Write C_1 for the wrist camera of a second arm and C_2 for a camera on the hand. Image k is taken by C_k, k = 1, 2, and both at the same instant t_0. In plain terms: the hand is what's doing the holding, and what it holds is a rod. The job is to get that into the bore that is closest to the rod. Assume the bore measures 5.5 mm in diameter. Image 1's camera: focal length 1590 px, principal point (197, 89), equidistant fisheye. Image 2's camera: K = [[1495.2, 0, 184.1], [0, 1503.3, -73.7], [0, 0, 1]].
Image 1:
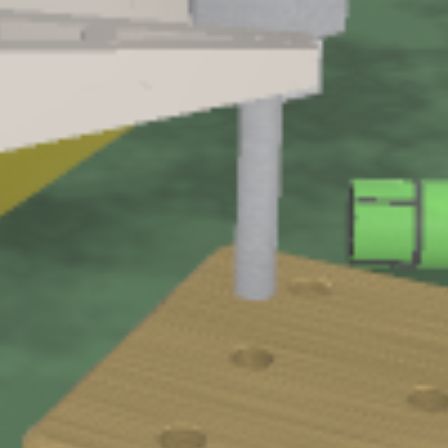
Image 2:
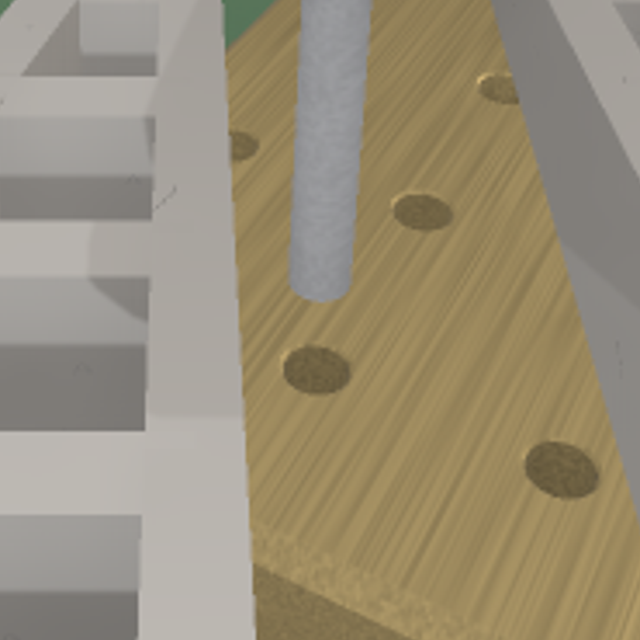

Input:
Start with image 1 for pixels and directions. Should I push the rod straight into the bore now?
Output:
Yes. It's lined up and straight, so push it straight in.
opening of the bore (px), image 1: (251, 356)
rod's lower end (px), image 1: (254, 290)
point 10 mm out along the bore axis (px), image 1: (254, 286)
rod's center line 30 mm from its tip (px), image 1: (263, 60)
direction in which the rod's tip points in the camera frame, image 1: [-0.02, 0.93, 0.36]
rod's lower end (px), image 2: (319, 280)
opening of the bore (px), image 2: (316, 367)
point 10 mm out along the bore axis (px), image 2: (322, 273)
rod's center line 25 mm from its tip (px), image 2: (335, 10)
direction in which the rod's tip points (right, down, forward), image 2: [0.00, 0.88, 0.47]
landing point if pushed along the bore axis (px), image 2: (314, 367)
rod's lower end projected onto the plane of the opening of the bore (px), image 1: (251, 355)

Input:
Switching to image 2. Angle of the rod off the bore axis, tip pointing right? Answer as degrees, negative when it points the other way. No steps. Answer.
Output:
0
